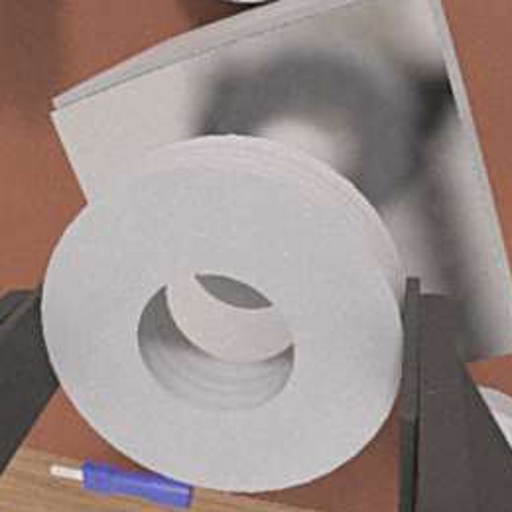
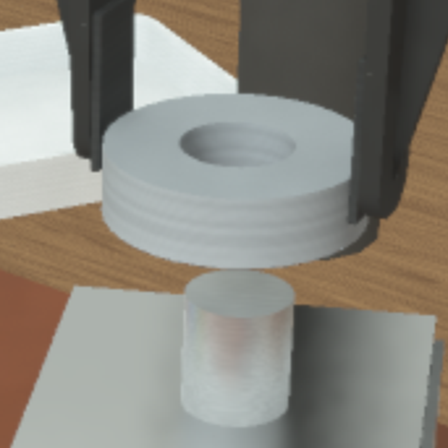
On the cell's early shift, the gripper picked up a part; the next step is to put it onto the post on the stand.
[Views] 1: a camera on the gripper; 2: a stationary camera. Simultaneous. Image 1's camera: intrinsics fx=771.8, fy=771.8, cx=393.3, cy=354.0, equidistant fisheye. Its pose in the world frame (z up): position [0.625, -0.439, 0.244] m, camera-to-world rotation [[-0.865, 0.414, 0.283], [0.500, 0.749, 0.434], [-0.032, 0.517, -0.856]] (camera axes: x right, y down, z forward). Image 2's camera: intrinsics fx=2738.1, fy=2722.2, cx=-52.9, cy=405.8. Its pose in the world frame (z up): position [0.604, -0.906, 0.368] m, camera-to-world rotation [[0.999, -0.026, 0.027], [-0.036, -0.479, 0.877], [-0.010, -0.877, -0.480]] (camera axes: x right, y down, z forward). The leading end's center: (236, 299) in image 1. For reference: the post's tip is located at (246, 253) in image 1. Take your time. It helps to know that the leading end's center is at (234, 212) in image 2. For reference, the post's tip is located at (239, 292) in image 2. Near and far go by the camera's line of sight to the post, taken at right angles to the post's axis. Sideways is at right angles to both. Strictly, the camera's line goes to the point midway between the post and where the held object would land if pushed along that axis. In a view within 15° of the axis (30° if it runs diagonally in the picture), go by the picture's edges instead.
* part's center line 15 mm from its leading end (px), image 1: (214, 348)
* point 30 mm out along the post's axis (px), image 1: (205, 337)
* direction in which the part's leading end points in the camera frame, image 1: [0.03, -0.52, 0.86]
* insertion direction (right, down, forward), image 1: [0.03, -0.52, 0.86]
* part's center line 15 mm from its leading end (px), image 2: (237, 144)
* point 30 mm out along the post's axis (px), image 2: (245, 158)
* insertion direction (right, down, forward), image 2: [0.01, 0.88, 0.48]
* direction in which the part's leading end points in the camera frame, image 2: [0.01, 0.88, 0.48]
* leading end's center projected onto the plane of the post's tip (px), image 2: (230, 290)
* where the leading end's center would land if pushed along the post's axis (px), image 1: (257, 254)
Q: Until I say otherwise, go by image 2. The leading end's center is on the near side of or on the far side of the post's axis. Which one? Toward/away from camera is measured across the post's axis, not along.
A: far side
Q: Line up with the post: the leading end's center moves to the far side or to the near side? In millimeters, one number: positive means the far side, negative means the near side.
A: -0.9
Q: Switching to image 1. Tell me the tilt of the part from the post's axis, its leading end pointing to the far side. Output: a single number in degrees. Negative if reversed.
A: 0
